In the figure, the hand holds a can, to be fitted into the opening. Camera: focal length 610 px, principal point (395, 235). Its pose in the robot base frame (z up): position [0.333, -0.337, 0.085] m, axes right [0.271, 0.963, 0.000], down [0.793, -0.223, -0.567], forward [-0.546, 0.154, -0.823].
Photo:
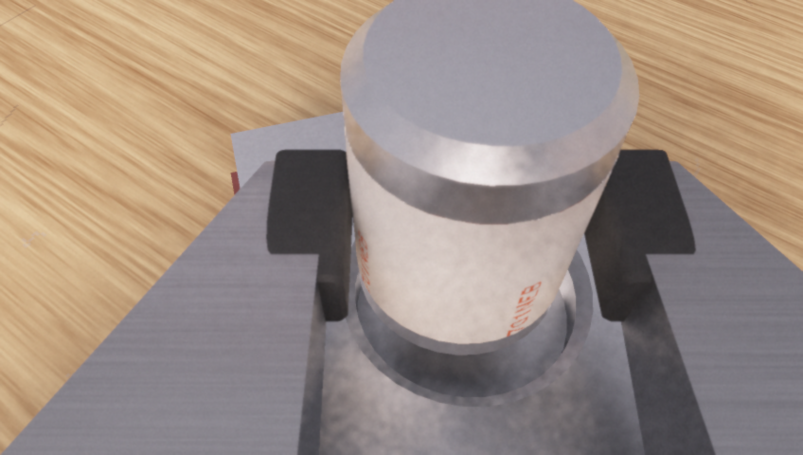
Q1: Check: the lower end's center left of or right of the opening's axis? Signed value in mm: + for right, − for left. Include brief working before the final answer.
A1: Lower end at (456, 270), opening at (466, 284)
Gap along the axis ≈ 2.9 mm
Pushed straight in, it lands at (454, 281)
Its miss has a component of 11.6 px left
Scale that way ≈ 7.53 px/mm
Offset = 11.6 / 7.53 = 1.5 mm
=> -1.5

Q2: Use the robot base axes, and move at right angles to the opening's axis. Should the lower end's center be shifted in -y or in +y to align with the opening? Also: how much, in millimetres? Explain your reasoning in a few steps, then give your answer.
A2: Move right ≈ 1.5 mm, along [0.46, 0.89, 0.00]
Move away from the camera ≈ -0.1 mm, along [-0.89, 0.46, 0.00]
y: 1.5 × 0.89 + -0.1 × 0.46 = 1.3 mm
=> +y, 1.3 mm

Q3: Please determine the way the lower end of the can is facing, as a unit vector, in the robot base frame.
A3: [0.00, 0.00, -1.00]

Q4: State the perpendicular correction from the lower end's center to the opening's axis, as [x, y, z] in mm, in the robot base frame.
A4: [0.8, 1.3, 0.0]

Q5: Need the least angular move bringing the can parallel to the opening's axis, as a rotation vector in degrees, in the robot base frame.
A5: [0, 0, 0]

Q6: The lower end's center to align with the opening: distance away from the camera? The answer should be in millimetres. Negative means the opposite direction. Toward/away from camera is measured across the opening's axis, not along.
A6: -0.1

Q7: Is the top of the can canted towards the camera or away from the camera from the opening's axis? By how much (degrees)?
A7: 0 degrees

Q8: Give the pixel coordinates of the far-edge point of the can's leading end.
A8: (468, 206)

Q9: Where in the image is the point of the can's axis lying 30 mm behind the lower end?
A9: (484, 95)

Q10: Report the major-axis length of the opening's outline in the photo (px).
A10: 226 px

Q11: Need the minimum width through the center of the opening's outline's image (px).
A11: 193 px

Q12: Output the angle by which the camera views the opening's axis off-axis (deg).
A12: 31 degrees

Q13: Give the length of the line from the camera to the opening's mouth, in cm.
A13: 8.2 cm

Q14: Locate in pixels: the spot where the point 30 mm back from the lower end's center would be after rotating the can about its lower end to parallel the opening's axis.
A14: (484, 95)
